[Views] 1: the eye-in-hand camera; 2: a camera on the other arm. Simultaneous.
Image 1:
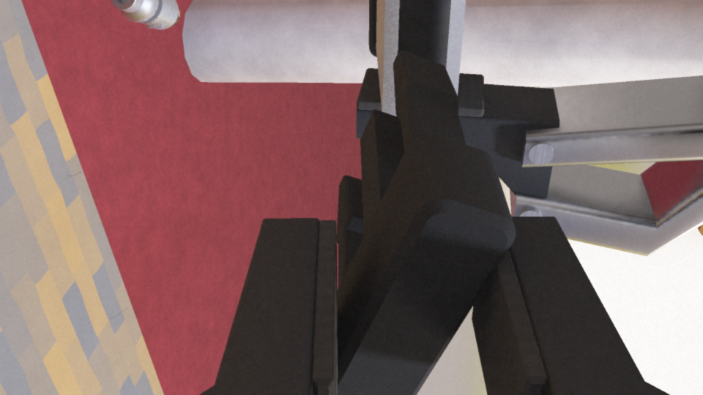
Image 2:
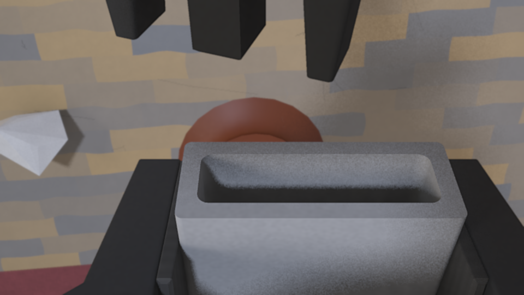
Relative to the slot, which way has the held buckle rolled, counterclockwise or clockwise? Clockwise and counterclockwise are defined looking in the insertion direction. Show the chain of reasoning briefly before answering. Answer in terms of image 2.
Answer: Across its tip, its midline runs from (130, 19) to (341, 63)
Matched to the slot, that would run from (116, 40) to (344, 40)
So it's rolled about 21° clockwise
So: Clockwise
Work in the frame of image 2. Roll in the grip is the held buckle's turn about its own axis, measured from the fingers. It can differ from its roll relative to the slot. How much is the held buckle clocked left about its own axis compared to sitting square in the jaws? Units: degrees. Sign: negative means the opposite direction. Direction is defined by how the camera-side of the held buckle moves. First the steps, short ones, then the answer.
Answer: Across its tip, its midline runs from (130, 19) to (341, 63)
Square in the fingers, that would run from (116, 40) to (344, 40)
So it's rolled about 21° left
So: 21
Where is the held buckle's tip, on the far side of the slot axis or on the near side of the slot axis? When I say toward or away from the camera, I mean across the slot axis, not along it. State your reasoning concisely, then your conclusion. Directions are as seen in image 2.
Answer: Image 2: tip at (230, 40), slot at (317, 177)
Image 1: tip at (389, 130), slot at (423, 28)
Let g be the gap along the axis, d the offset away from image 2's camera, and s the offset to the right in image 2
s ≈ -10.8 mm
In image 2 it looks 14.6 mm out along the axis: 0.7 g + 0.71 d + 0.08 s = 14.6
In image 1 it looks -9.0 mm across the axis (right is positive): -0.95 d + 0.31 s = -9.0
Solving: g = 16.1 mm, d = 5.9 mm
So: Far side
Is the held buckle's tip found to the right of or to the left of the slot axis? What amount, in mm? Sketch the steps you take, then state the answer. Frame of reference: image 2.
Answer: Tip at (230, 40), slot at (317, 177)
Gap along the axis ≈ 16.1 mm
Pushed straight in, it lands at (235, 143)
Its miss has a component of 82.9 px left
Scale that way ≈ 7.66 px/mm
Offset = 82.9 / 7.66 = 10.8 mm
So: 10.8 mm left
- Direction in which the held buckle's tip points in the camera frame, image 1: [-0.01, -0.57, 0.82]
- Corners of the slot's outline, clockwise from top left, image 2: (201, 154), (428, 154), (444, 202), (195, 202)
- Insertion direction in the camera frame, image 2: [0.00, 0.73, 0.68]
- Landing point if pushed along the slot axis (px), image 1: (384, 85)
